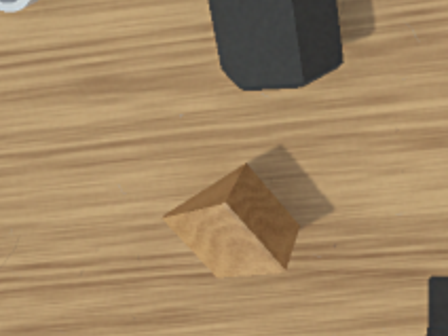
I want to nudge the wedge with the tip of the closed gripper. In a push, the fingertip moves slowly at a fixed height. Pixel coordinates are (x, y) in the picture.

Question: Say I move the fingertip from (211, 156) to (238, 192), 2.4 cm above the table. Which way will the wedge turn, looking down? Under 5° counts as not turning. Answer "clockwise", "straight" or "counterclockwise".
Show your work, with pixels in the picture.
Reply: In the picture, it goes mostly down.
The center of mass is at (237, 227). Projected to the push's height, it's at (230, 241).
The push's line passes right of the center of mass.
Pushing down, right of the center of mass, turns it clockwise.
Answer: clockwise
